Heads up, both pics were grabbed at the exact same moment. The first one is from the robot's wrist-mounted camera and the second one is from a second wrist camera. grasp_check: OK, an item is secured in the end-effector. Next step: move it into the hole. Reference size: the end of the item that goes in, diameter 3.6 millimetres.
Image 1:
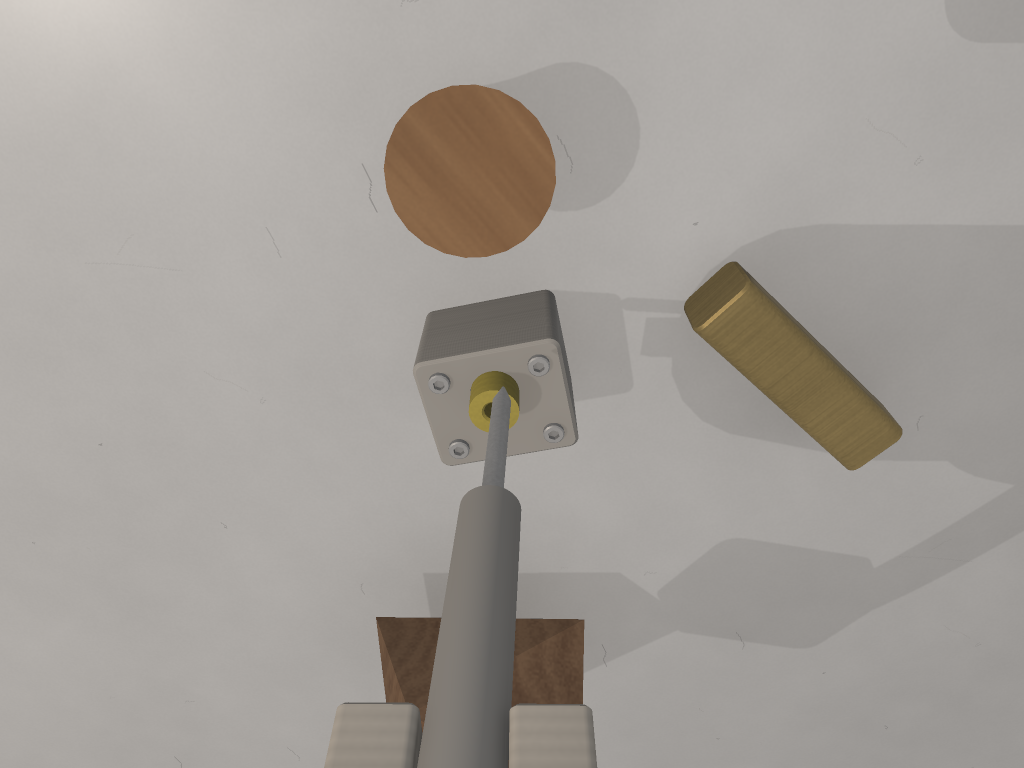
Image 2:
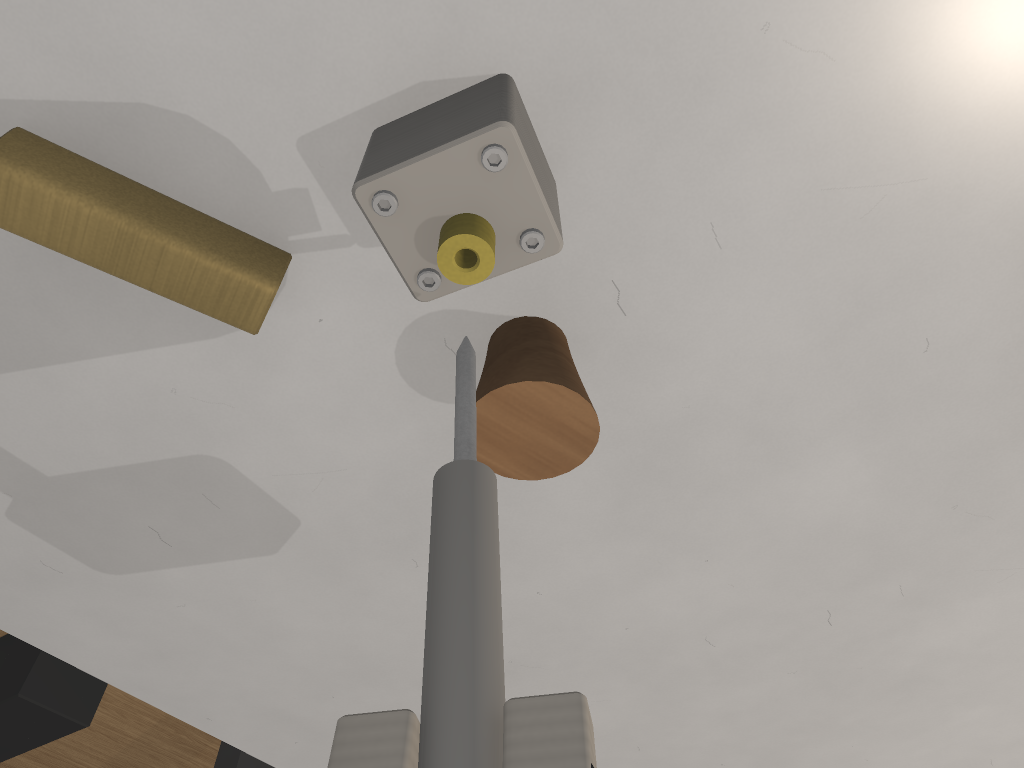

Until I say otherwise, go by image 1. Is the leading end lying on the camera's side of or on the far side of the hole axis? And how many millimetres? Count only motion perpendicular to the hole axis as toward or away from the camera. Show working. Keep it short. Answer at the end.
Image 1: leading end at (503, 387), hole at (493, 412)
Image 2: leading end at (466, 337), hole at (465, 260)
Let g be the gap along the axis, d the offset away from image 1's camera, and s the offset to the right in image 1
s ≈ 1.7 mm
In image 1 it looks -5.0 mm out along the axis: 0.54 g + 0.84 d - 0.01 s = -5.0
In image 2 it looks 14.5 mm out along the axis: 0.5 g - 0.84 d + 0.22 s = 14.5
Solving: g = 8.8 mm, d = -11.6 mm
Final answer: camera's side, 11.6 mm
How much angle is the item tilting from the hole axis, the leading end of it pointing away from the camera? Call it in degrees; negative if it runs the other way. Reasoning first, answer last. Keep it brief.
Leading end at (503, 387)
50 mm back along its center line: (484, 566)
If it were straight, that would be at (497, 567)
The difference has a component of 0.2 px towards the camera
At about 5.18 px/mm, that's 0.2 / 5.18 = 0.0 mm
Its rear end leans asin(0.0 / 50) = 0° that way
Final answer: 0
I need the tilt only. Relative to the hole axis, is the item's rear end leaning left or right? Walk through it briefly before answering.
Leading end at (503, 387)
50 mm back along its center line: (484, 566)
If it were straight, that would be at (497, 567)
The difference has a component of 12.8 px left
At about 7.03 px/mm, that's 12.8 / 7.03 = 1.8 mm
Its rear end leans asin(1.8 / 50) = 2° that way, so its leading end points right
Final answer: left
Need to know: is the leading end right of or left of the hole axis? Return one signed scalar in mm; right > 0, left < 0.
1.7
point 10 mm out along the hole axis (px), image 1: (492, 438)
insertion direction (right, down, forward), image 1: [0.01, -0.51, 0.86]
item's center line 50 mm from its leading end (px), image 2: (464, 547)
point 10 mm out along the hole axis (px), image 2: (463, 288)
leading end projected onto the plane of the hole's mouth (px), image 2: (467, 311)
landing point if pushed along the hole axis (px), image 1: (504, 366)
